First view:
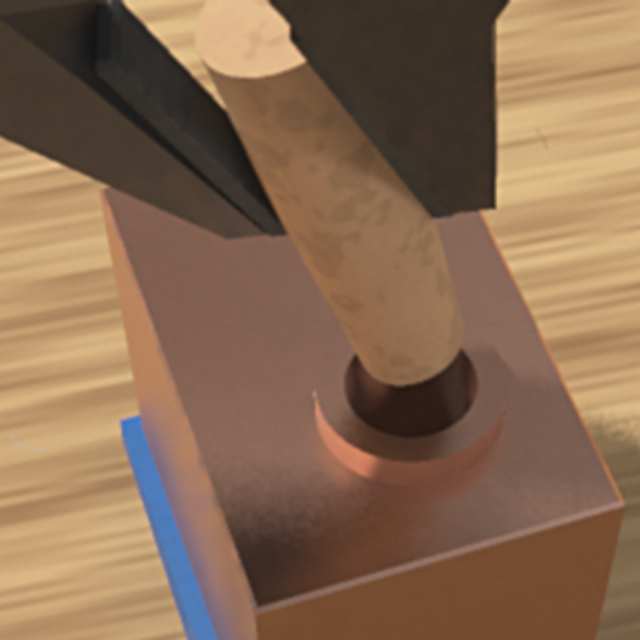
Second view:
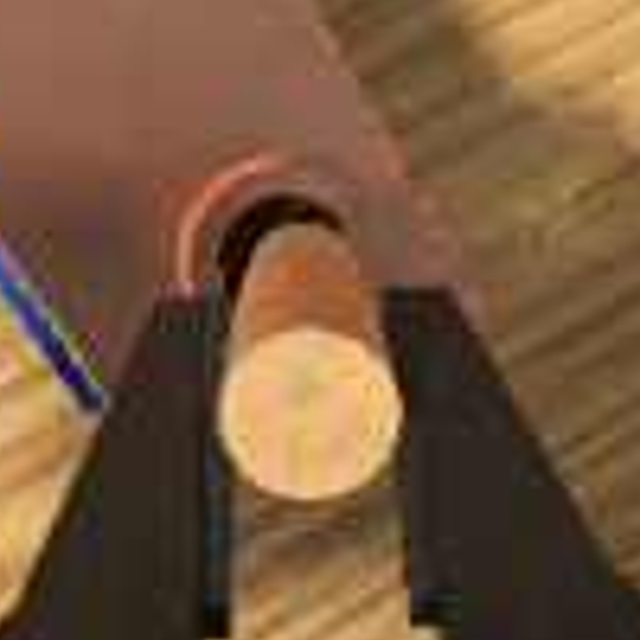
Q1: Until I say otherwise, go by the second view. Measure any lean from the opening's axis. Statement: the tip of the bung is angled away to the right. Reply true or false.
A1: true
